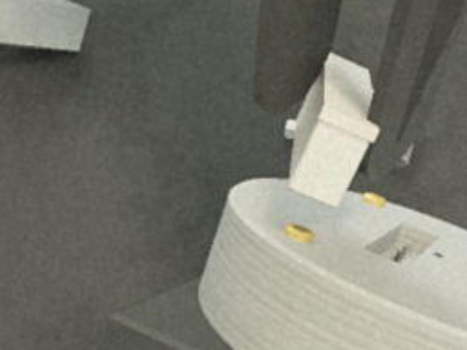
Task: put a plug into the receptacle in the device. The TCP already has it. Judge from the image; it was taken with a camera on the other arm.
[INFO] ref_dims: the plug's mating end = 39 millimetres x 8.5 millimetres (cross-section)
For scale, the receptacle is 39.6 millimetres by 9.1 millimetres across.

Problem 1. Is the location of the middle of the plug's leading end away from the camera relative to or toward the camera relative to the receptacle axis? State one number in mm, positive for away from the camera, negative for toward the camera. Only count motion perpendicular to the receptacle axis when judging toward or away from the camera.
-24
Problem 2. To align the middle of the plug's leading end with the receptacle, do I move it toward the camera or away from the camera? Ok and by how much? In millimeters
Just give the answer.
24 mm away
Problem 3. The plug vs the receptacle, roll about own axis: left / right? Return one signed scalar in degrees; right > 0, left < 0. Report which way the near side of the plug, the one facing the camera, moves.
20.5
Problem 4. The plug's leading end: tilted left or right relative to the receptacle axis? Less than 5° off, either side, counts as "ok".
left
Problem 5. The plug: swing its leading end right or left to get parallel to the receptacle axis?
right
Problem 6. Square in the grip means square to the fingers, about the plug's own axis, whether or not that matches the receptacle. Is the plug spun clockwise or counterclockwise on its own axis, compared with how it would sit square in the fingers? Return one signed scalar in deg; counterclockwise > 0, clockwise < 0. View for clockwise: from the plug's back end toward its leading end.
28.4
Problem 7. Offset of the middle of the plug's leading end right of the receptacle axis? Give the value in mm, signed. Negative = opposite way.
-22
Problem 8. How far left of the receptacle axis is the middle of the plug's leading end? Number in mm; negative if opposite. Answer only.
22
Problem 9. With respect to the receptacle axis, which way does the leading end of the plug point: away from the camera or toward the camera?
away
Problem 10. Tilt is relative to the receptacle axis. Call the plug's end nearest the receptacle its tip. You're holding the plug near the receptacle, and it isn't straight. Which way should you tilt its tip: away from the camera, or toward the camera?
toward
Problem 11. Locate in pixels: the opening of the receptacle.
(405, 242)
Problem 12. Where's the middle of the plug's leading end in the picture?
(314, 159)
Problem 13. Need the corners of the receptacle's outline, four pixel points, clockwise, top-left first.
(362, 248), (403, 222), (440, 237), (406, 267)
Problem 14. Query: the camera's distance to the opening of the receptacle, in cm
18.1 cm
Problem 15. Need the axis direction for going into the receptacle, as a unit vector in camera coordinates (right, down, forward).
[-0.33, 0.90, 0.27]
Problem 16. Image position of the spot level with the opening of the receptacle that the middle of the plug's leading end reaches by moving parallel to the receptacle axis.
(290, 229)
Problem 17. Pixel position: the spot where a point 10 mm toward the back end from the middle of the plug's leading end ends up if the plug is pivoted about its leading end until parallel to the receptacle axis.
(333, 105)
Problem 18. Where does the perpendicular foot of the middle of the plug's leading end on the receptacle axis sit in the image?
(428, 182)
